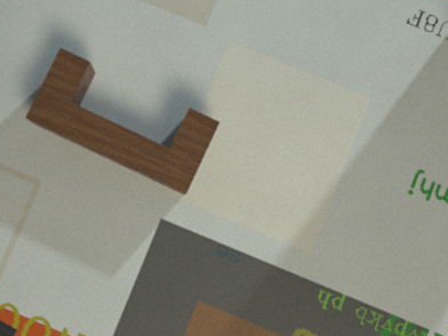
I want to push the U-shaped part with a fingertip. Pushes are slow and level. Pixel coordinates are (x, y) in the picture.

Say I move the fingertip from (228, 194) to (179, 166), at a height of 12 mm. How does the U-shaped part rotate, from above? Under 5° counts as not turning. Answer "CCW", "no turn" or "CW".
no turn
